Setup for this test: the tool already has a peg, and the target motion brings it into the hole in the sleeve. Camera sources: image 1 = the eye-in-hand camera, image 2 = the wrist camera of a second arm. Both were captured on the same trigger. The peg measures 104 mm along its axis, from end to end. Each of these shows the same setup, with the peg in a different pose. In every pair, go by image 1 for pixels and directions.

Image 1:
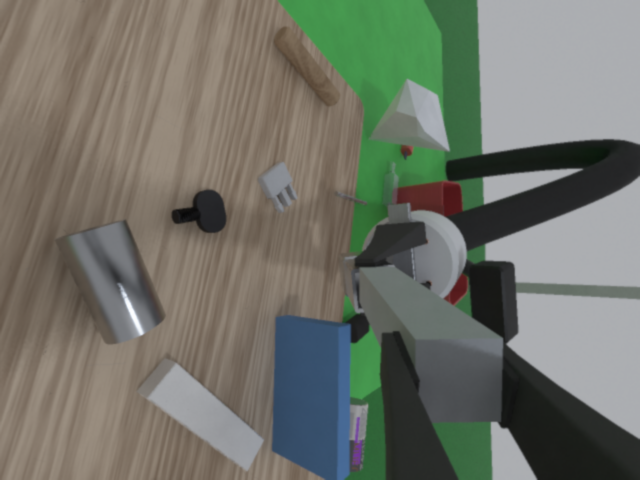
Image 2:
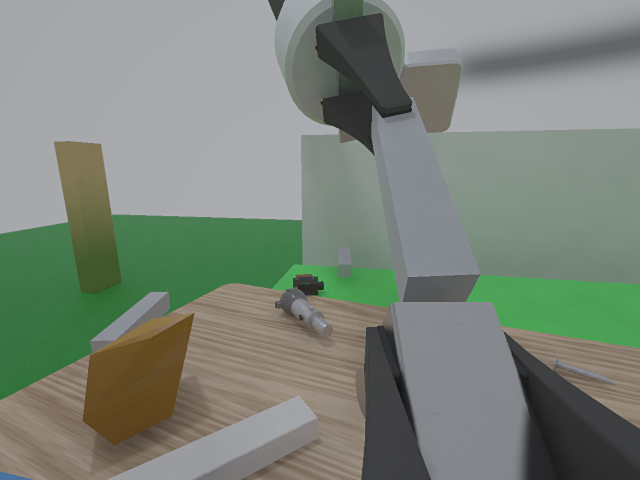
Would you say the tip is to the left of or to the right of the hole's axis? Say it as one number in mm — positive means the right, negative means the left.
-1
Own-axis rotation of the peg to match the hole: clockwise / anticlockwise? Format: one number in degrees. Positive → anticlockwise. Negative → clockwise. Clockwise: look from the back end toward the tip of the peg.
5
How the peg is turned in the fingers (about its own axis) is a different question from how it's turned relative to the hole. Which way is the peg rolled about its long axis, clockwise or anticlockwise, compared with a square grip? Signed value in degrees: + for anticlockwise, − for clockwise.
0
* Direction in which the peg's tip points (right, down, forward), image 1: [0.00, -0.07, 1.00]

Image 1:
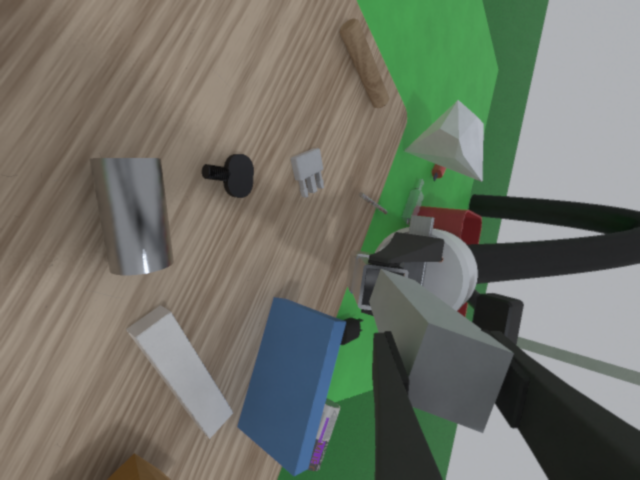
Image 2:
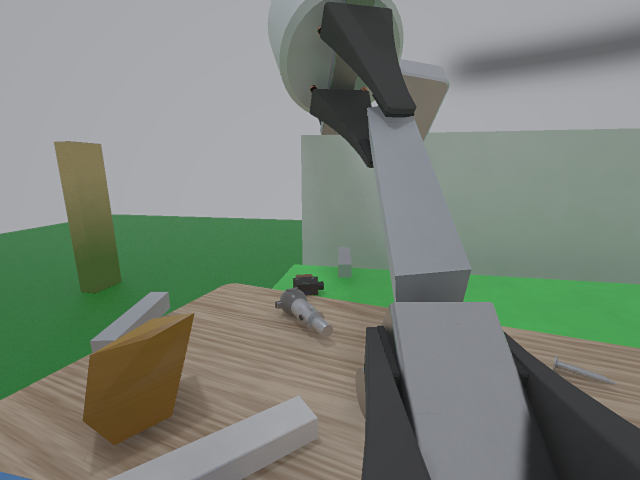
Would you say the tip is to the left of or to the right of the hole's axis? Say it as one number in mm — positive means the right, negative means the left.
3
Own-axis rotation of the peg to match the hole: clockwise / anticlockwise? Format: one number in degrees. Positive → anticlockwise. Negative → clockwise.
11
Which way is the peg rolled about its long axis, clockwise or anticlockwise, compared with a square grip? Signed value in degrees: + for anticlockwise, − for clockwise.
-20
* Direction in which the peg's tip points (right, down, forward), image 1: [0.09, -0.03, 1.00]

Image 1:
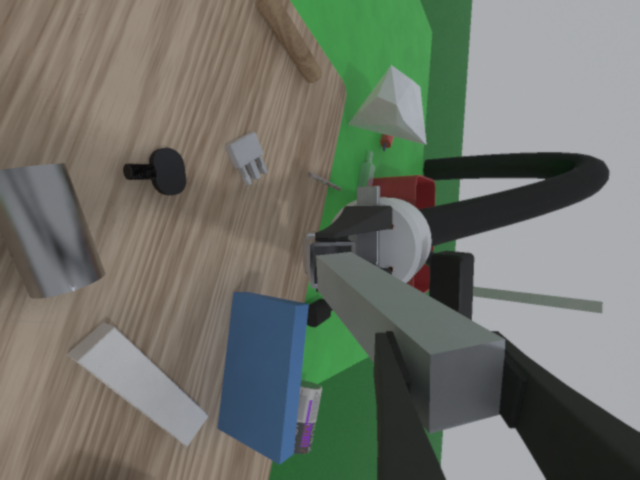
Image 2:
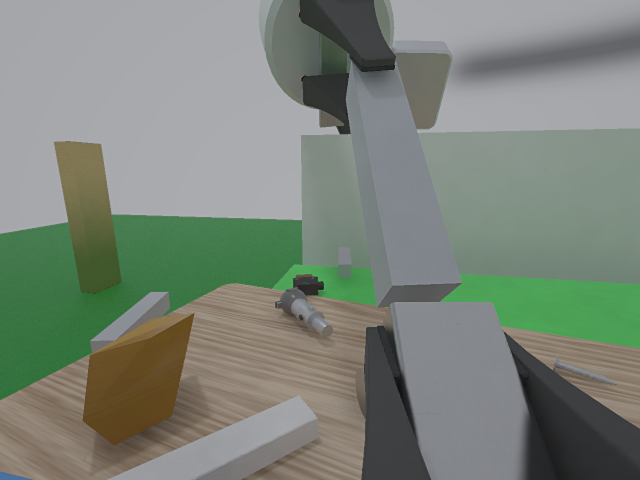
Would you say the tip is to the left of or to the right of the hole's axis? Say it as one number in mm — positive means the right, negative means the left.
0
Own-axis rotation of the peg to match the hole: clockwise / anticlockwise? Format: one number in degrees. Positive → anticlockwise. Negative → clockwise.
-3
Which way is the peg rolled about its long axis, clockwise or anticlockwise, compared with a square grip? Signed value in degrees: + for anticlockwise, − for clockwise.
2
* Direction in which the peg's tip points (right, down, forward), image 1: [-0.25, -0.16, 0.95]

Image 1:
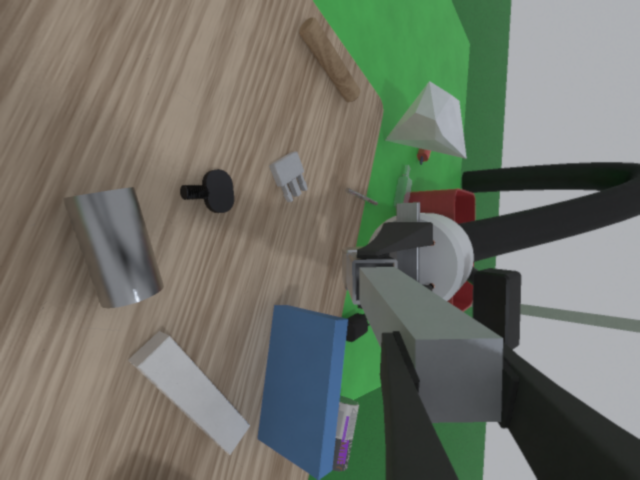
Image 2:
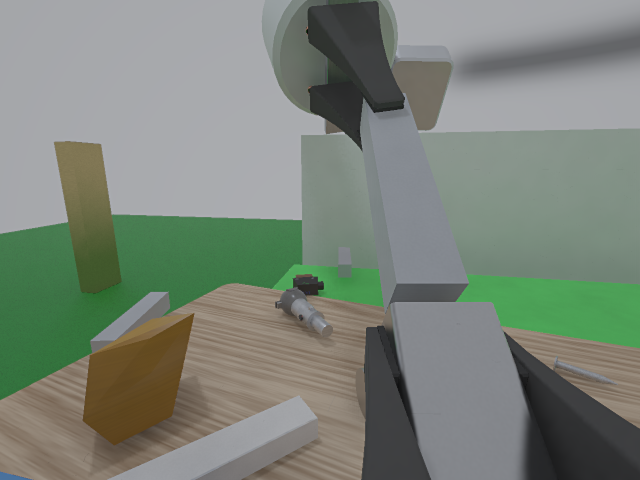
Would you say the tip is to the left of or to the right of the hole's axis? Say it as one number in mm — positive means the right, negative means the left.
0
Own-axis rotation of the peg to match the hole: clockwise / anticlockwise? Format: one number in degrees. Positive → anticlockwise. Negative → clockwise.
0
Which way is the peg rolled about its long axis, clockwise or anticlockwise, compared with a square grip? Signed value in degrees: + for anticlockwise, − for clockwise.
0
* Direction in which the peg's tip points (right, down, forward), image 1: [0.00, -0.07, 1.00]

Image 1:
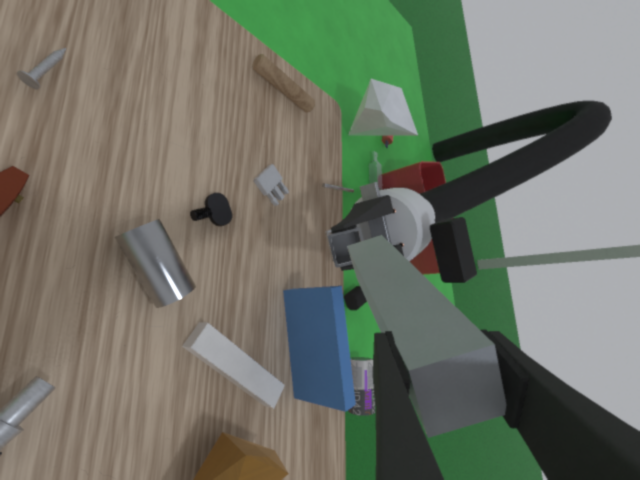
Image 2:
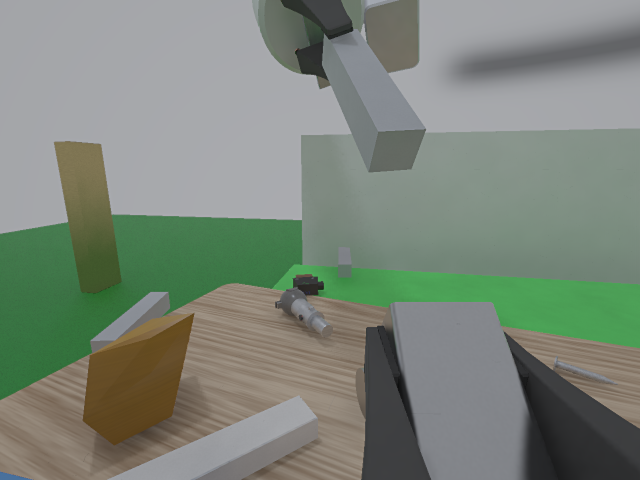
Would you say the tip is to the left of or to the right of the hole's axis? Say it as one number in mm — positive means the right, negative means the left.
5
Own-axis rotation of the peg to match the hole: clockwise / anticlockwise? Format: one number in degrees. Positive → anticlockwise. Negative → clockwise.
-4
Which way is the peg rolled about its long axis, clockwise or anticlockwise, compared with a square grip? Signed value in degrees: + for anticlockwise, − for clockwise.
17
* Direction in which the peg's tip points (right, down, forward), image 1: [-0.05, -0.25, 0.97]

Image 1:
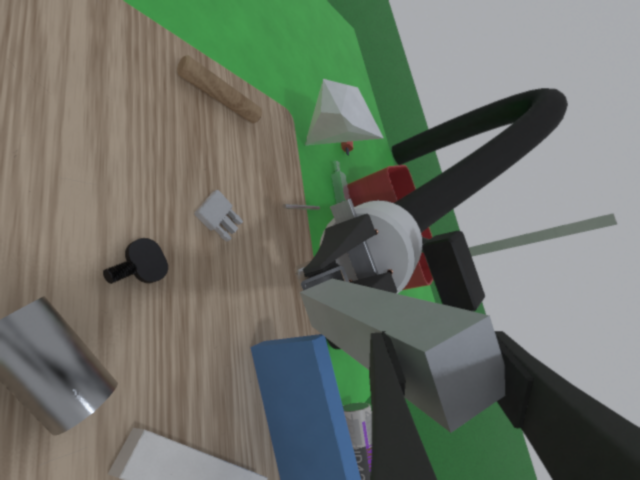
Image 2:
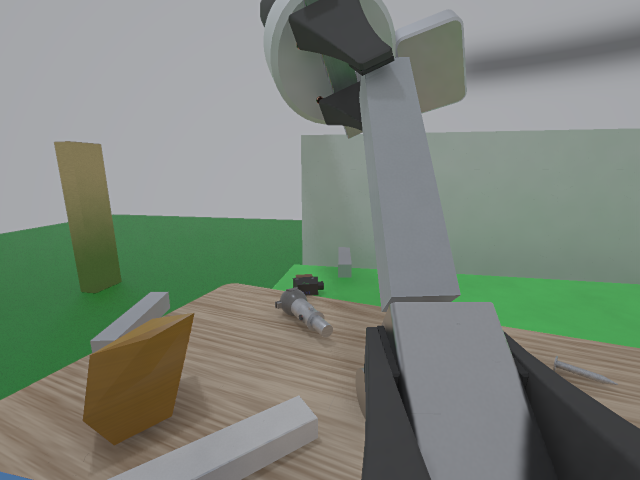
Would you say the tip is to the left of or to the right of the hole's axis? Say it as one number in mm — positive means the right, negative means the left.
-6
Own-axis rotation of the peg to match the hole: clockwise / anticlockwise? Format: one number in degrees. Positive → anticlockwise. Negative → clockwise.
2
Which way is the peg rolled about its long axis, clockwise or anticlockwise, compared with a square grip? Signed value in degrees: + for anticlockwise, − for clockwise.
19
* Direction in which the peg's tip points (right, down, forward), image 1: [-0.32, 0.03, 0.95]
